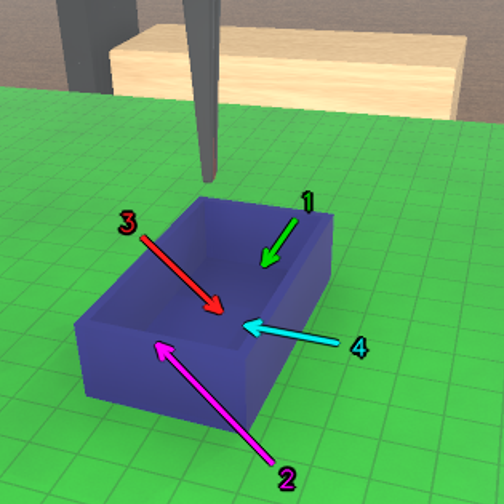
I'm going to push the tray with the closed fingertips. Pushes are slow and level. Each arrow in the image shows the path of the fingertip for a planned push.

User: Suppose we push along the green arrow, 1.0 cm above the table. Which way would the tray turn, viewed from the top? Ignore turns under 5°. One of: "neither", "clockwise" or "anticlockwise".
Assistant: neither
